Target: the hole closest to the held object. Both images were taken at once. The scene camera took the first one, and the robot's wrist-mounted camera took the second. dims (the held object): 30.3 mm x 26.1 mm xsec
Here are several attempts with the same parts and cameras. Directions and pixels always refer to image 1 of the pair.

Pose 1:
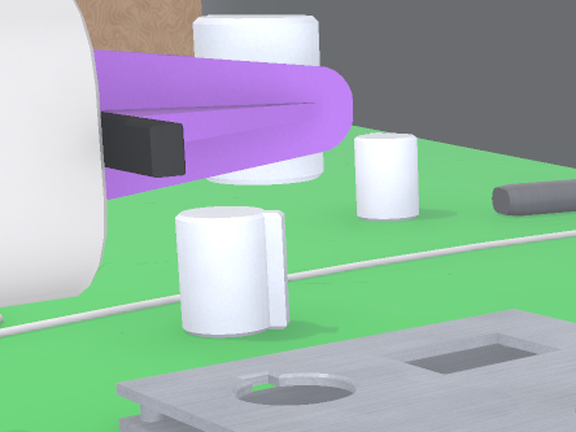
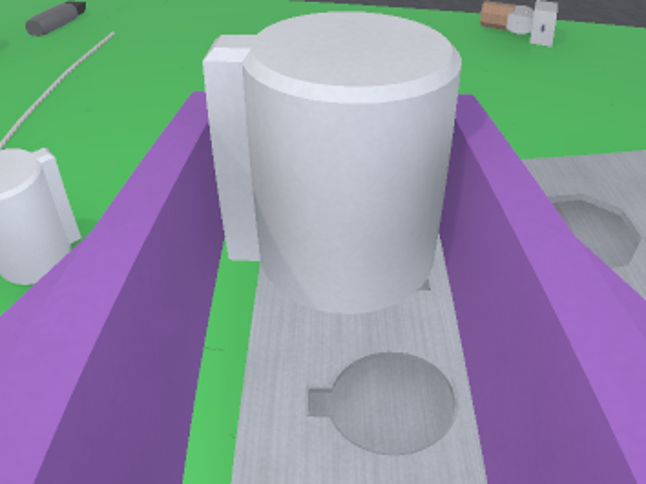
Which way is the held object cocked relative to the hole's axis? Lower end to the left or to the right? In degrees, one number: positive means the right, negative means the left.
0
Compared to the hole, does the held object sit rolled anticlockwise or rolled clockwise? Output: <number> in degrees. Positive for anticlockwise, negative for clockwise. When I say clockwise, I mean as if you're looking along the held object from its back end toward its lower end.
0
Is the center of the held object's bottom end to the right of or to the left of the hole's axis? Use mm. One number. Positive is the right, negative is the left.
-4.8
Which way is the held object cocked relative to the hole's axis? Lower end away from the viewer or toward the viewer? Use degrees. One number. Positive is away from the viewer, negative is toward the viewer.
0
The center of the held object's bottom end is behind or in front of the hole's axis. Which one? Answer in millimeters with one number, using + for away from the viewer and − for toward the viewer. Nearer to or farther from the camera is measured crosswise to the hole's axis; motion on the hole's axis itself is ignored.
8.5
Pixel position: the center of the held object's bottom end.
(263, 177)
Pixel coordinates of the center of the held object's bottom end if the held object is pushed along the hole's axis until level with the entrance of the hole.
(273, 380)
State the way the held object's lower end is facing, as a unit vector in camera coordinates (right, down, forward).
[0.01, 0.97, 0.26]
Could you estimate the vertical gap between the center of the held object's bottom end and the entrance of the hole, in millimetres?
45.1 mm

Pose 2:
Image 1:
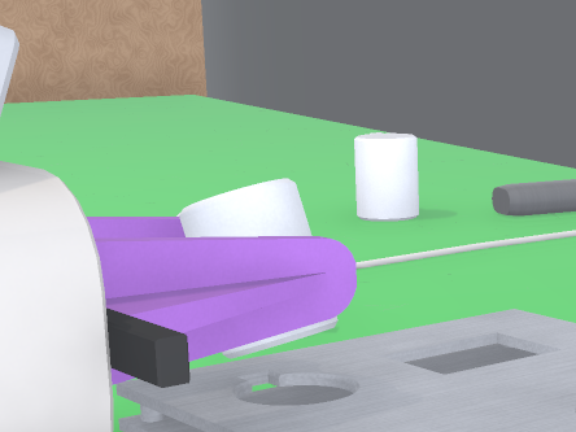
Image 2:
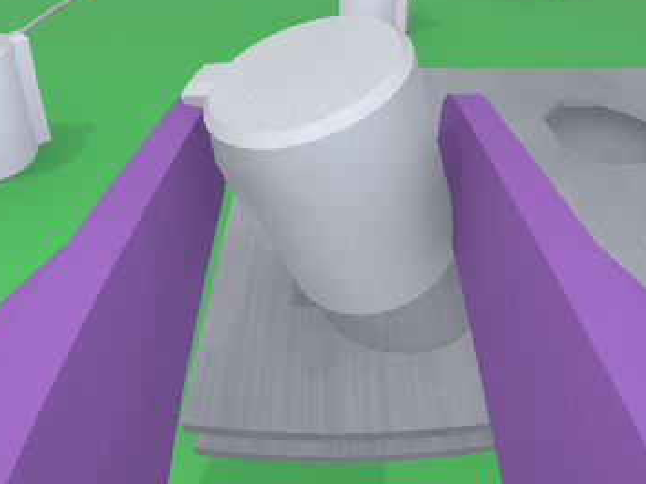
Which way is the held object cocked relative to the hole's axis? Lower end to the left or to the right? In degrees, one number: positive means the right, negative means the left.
14
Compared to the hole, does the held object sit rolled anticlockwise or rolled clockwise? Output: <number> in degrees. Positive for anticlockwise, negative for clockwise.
-20
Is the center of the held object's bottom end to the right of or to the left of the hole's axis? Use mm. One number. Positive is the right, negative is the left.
-2.5
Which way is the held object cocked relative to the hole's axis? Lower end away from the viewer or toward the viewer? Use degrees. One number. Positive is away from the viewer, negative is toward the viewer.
-12
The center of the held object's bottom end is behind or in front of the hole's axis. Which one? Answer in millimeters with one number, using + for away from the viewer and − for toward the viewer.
4.3
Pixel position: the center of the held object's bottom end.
(282, 342)
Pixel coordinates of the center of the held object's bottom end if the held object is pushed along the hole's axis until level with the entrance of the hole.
(284, 384)
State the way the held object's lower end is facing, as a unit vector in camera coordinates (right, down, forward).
[0.29, 0.95, 0.09]
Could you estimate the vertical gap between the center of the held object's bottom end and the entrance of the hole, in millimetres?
9.3 mm

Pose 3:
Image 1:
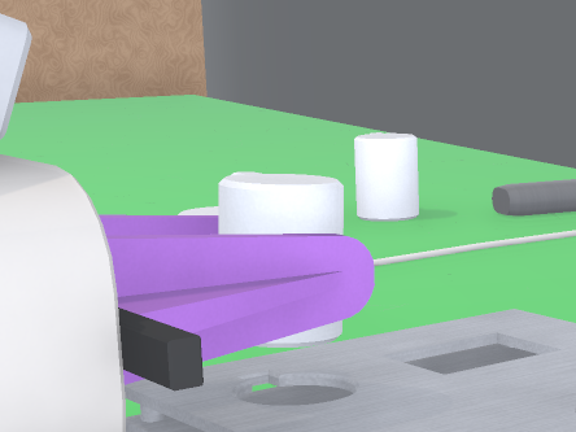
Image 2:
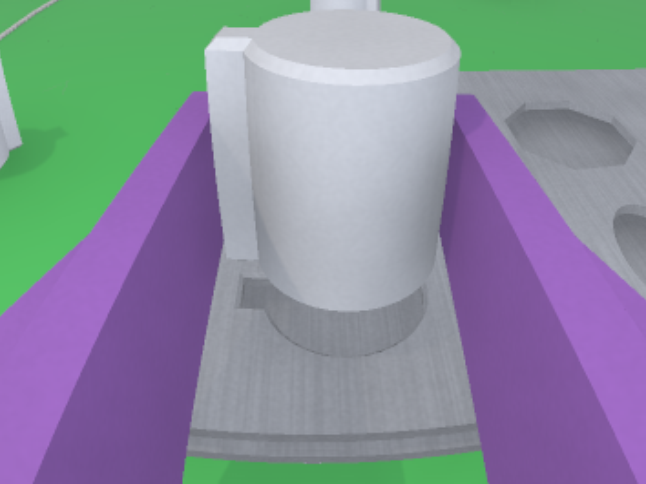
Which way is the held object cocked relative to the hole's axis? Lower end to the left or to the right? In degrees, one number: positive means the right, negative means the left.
-3
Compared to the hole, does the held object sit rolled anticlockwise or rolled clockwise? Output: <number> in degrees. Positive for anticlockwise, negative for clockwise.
-1
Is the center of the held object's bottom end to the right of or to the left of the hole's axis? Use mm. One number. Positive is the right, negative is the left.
-2.6
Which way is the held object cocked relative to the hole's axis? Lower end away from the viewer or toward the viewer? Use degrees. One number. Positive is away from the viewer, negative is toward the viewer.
-1
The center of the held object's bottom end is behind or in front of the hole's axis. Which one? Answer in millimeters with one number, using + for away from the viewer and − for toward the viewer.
-1.5
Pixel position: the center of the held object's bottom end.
(281, 336)
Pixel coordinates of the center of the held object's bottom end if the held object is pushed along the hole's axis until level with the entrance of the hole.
(283, 391)
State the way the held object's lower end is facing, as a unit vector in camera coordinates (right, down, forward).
[-0.04, 0.97, 0.22]
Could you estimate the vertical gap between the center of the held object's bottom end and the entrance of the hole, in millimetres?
12.1 mm

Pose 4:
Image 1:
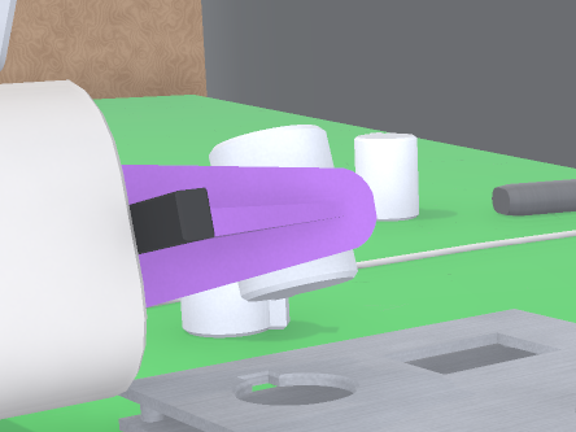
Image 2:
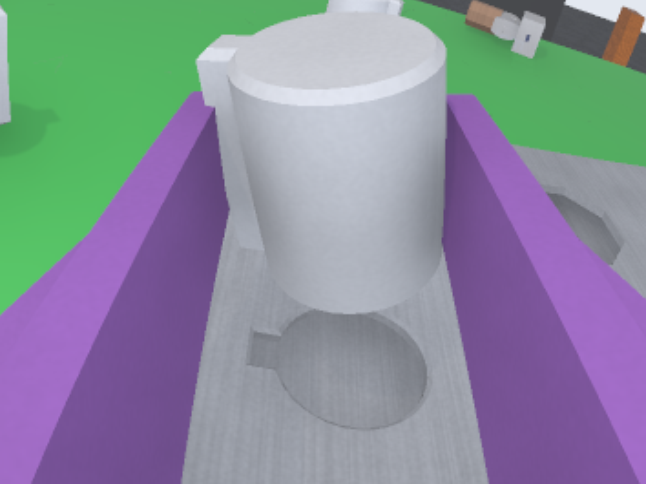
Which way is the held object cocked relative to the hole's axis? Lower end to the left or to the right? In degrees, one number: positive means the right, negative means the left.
10
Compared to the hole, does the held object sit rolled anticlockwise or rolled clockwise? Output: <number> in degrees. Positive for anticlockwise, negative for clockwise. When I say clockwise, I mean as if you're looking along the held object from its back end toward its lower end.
-15
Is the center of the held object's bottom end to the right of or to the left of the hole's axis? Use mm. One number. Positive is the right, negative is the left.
2.1
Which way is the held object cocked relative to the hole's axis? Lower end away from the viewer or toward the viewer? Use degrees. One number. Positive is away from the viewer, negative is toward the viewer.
-15
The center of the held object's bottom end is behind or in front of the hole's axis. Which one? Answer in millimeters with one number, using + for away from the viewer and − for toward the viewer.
7.2
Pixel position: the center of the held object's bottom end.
(300, 289)
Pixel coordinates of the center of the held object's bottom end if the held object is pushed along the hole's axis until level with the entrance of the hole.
(305, 379)
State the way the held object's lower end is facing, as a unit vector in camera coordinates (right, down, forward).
[0.22, 0.97, 0.01]
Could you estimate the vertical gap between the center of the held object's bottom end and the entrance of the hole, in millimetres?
20.5 mm

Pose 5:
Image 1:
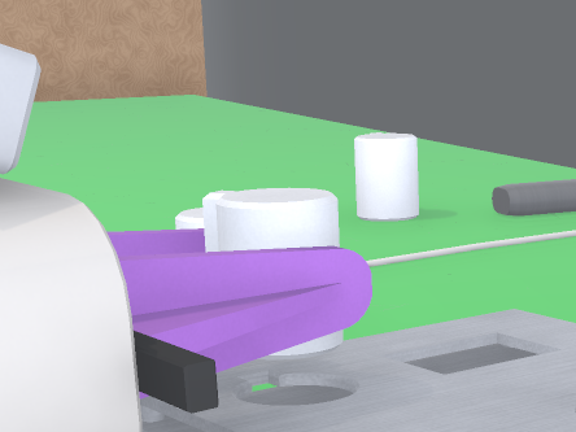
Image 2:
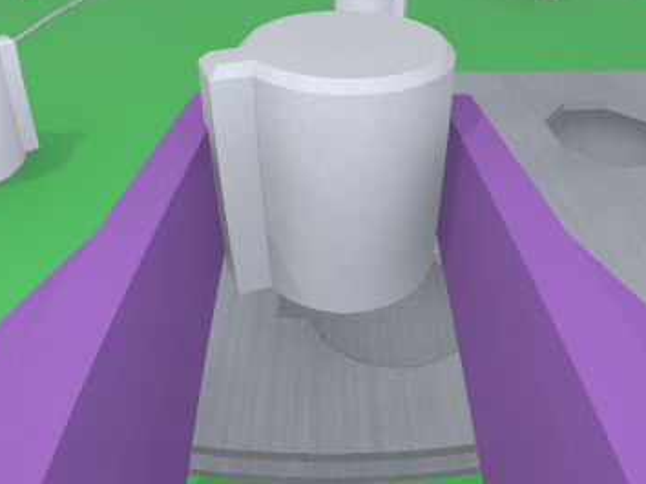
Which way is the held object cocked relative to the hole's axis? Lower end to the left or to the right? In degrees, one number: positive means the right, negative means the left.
0
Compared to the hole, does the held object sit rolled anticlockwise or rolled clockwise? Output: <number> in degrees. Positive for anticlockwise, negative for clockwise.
24
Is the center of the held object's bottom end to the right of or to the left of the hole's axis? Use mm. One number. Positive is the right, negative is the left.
-2.1
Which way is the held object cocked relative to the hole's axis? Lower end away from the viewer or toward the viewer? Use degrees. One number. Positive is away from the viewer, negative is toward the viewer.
0
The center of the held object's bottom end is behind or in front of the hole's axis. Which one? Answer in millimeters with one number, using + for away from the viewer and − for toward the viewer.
7.9
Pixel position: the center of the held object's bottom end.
(284, 347)
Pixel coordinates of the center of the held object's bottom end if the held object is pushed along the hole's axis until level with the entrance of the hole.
(286, 380)
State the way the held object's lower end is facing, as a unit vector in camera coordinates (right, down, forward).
[0.01, 0.97, 0.25]
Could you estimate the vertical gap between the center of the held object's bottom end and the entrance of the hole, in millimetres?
7.5 mm
